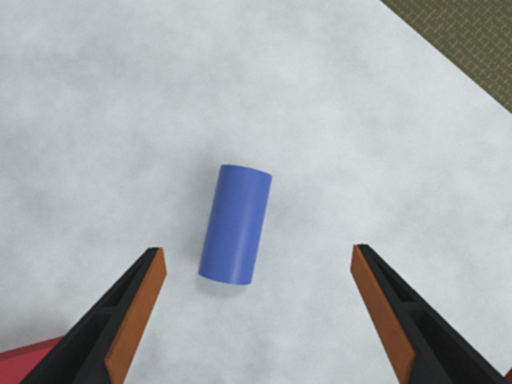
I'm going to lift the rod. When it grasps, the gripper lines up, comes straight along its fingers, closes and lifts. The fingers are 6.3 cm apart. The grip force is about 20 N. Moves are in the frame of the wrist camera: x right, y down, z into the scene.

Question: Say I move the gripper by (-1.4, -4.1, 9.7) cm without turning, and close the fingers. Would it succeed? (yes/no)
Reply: no
